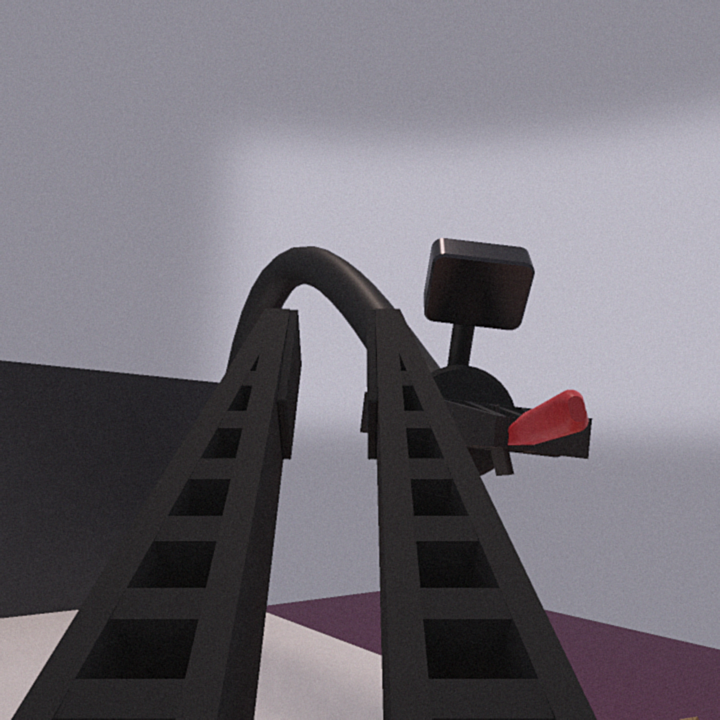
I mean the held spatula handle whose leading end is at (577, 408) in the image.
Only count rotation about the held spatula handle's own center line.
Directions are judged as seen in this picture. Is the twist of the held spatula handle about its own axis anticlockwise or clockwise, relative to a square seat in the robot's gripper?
Anticlockwise

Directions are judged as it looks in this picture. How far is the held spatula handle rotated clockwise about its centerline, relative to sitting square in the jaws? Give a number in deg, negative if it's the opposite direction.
-17

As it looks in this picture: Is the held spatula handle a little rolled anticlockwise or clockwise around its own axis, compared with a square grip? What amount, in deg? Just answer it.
17° anticlockwise
